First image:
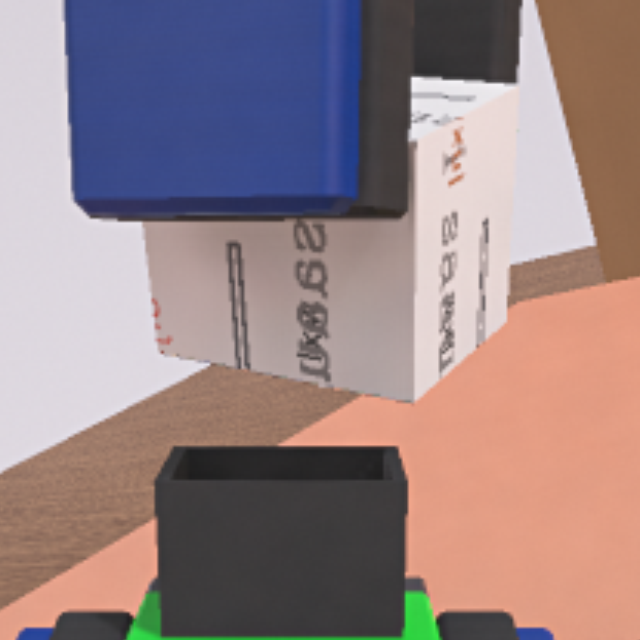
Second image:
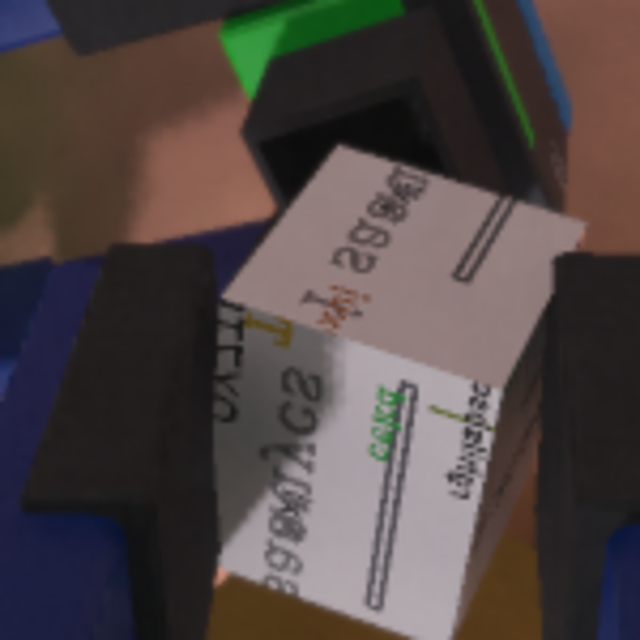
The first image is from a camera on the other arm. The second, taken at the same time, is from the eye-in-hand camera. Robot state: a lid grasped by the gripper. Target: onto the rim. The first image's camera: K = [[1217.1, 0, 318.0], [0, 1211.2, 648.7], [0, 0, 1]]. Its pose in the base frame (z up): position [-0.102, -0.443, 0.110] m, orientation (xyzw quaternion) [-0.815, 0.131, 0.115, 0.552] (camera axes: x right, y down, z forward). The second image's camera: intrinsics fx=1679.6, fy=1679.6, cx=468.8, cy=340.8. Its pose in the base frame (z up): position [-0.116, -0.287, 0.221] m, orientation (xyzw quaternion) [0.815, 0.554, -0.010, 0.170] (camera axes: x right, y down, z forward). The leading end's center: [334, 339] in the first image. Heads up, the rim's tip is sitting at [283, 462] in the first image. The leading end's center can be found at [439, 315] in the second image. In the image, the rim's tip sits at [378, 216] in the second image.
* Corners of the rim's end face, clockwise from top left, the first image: [173, 445], [397, 445], [408, 481], [153, 481]
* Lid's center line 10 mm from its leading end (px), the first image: [331, 232]
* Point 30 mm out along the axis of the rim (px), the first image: [279, 112]
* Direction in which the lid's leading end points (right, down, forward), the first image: [0.04, 0.81, 0.59]
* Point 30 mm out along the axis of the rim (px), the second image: [332, 428]
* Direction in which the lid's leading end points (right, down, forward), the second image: [0.32, -0.57, 0.75]
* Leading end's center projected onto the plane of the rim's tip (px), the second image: [449, 248]
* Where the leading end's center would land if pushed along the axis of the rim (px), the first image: [333, 452]

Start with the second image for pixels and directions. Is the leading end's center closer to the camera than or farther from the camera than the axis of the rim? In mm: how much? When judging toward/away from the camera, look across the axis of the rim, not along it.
2 mm farther

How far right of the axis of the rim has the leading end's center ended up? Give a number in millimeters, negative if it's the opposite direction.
6

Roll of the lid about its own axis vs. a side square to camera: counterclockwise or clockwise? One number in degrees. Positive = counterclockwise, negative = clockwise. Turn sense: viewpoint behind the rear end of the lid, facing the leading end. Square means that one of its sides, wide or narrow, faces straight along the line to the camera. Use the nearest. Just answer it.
16

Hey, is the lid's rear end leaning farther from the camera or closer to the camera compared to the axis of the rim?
Farther

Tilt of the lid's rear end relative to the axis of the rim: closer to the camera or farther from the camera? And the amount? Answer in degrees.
6° farther

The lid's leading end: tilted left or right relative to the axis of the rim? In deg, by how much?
14° right

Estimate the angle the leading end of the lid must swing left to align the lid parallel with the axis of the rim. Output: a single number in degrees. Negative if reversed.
14

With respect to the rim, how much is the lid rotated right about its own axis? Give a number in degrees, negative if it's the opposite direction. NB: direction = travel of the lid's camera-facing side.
30

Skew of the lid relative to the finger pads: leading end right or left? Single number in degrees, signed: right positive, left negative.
19

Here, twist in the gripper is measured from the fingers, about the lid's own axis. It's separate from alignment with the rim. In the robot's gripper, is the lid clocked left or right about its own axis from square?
Right
